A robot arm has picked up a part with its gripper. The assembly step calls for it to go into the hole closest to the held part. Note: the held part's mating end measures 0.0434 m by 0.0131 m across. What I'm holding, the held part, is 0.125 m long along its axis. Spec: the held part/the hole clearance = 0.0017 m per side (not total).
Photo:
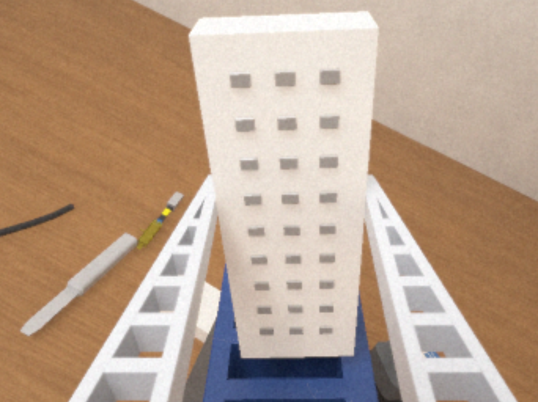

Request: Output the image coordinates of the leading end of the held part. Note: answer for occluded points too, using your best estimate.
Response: (297, 343)
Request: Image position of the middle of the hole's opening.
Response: (285, 360)
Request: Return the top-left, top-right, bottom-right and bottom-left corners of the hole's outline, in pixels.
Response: (231, 344), (339, 342), (343, 378), (226, 379)
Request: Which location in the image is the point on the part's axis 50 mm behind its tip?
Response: (293, 251)
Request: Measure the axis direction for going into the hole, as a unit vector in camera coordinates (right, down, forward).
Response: [0.02, 0.82, 0.58]
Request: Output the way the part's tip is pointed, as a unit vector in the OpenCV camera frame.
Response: [0.04, 0.83, 0.56]
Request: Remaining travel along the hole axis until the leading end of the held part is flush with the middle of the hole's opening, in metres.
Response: 0.0118 m
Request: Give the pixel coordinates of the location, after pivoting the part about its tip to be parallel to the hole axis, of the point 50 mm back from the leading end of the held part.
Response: (296, 252)
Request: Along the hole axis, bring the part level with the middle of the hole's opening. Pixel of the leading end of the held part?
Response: (297, 360)
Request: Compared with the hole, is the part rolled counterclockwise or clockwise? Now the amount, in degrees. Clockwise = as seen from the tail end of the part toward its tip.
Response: 0.0 deg
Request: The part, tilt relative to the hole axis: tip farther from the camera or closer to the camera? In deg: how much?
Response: Closer, 1.0 deg
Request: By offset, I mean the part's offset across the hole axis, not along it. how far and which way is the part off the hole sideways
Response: 5.1 mm right
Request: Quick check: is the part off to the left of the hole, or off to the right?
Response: It's off to the right.
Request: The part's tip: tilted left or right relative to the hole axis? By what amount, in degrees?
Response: Right, 1.3 deg
